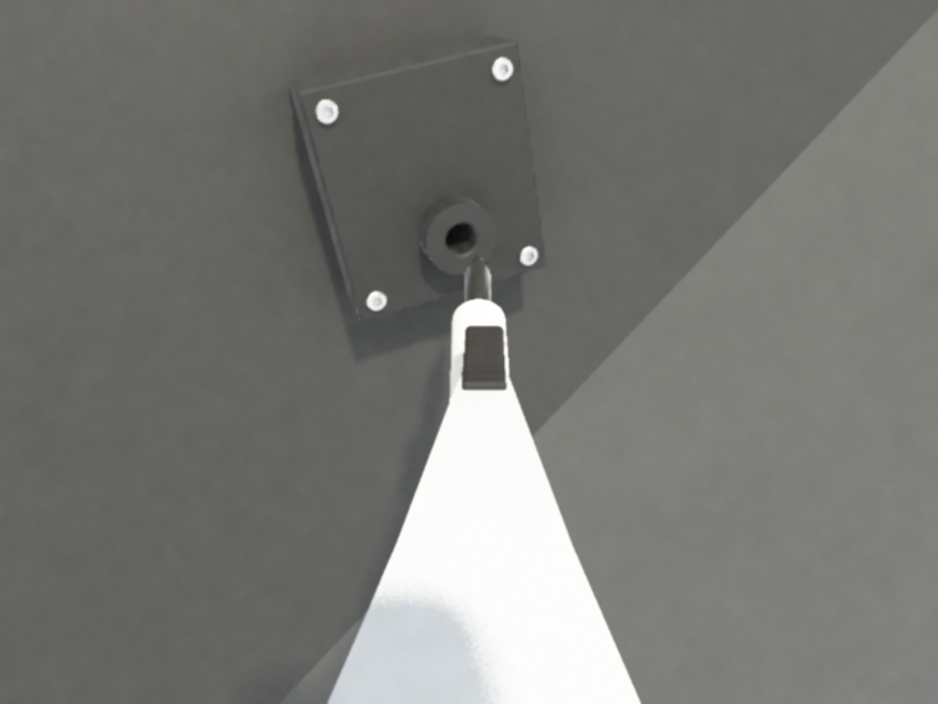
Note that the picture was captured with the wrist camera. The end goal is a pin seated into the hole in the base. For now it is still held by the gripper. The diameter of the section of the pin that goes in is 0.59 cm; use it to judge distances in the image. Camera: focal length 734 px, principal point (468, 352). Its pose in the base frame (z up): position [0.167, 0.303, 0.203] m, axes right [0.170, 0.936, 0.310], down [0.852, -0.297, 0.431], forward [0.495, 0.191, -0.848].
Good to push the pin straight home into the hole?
No. Tilt the pin's tail end 18 degrees right and 11 degrees up in the image, pivoting on its tip. Then slide it straight in.
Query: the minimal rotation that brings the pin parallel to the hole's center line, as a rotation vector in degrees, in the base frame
[-19, -8, 0]
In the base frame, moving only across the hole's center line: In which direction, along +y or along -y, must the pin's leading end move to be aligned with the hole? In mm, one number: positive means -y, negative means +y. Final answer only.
0.5
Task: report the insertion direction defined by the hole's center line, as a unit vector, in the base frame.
[0.00, 0.00, -1.00]
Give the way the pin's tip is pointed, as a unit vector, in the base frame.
[-0.13, 0.33, -0.93]
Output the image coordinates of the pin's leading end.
(477, 255)
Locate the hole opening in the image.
(461, 239)
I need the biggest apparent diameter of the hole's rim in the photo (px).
32 px
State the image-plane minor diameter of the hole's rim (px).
29 px
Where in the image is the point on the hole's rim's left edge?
(446, 241)
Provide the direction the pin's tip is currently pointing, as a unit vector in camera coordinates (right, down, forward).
[0.00, -0.61, 0.79]
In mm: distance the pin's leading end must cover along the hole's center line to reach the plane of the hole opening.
10.6 mm
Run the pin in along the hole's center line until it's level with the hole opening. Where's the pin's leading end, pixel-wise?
(464, 242)
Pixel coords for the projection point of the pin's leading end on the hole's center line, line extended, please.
(474, 252)
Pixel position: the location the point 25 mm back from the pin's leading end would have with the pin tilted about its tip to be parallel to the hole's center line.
(513, 292)
